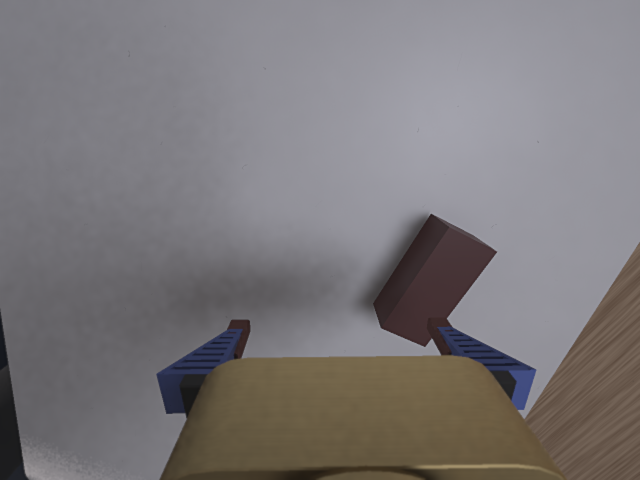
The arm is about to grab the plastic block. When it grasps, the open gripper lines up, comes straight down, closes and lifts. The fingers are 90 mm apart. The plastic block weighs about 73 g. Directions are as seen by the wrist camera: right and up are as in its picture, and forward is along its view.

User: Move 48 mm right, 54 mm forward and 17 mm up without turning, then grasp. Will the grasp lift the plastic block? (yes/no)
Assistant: yes

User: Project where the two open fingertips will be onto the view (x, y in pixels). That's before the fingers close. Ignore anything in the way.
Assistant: [338, 278] and [468, 277]

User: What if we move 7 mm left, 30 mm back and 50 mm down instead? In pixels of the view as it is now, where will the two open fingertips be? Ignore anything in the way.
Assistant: [214, 469] and [435, 466]

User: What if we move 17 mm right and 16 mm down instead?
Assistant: [283, 357] and [459, 355]

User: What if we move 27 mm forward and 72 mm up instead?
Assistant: [260, 191] and [410, 190]

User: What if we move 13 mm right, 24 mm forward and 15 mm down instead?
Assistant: [282, 339] and [435, 337]

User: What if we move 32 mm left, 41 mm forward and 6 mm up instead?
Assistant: [215, 297] and [354, 296]

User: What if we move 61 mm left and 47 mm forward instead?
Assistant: [174, 304] and [310, 303]

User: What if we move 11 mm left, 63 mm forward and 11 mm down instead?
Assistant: [255, 315] and [379, 314]

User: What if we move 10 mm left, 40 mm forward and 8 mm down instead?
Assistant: [248, 320] and [388, 319]
